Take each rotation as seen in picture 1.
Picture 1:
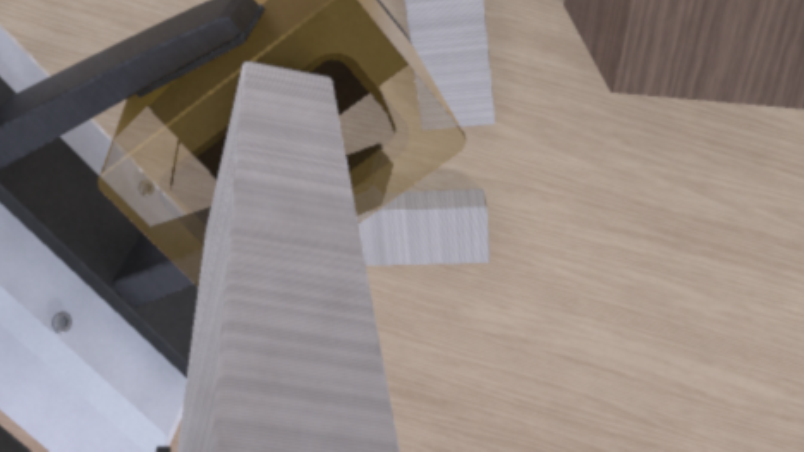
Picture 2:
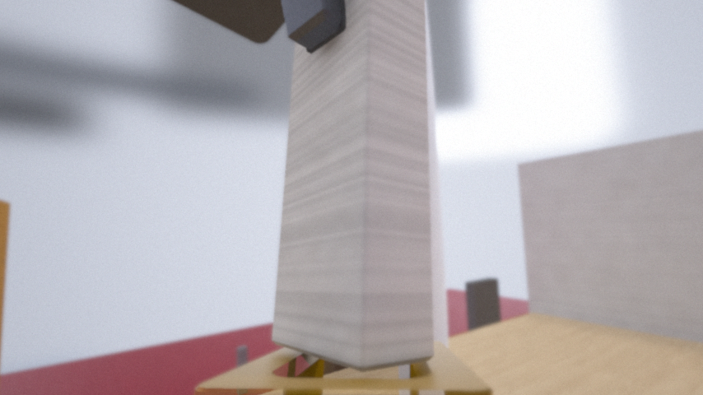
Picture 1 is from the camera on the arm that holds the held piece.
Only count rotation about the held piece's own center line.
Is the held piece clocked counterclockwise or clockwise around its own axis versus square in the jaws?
clockwise
